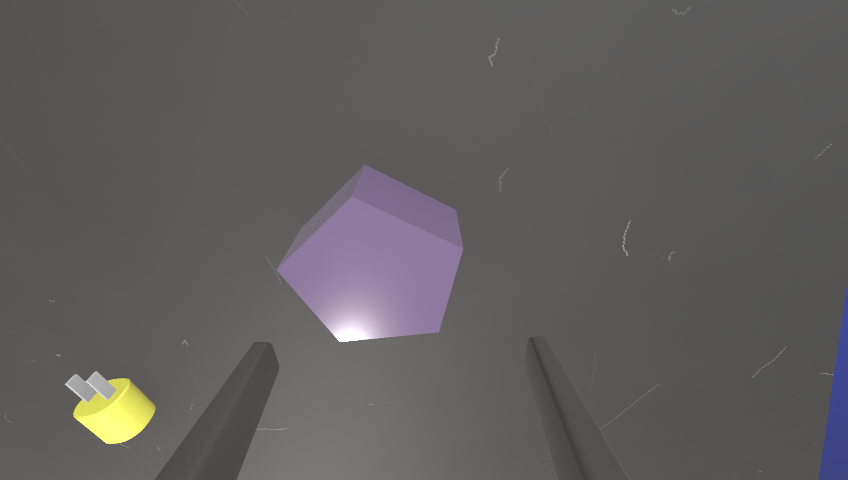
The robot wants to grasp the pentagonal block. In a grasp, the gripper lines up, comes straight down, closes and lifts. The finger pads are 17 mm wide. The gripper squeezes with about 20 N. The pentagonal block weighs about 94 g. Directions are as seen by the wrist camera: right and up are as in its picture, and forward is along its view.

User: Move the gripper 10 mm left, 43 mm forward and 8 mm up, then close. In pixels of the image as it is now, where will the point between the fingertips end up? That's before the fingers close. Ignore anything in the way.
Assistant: [386, 306]

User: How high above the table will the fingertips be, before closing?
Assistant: 9 mm

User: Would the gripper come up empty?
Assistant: No

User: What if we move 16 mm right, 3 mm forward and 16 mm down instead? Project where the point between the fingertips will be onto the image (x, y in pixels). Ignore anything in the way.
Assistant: [442, 390]

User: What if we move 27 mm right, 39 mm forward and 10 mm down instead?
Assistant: [460, 345]

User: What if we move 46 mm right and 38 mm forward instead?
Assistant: [501, 326]

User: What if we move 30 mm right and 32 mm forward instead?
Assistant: [469, 329]

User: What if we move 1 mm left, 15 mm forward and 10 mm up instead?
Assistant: [400, 316]

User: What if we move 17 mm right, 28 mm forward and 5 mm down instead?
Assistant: [442, 342]
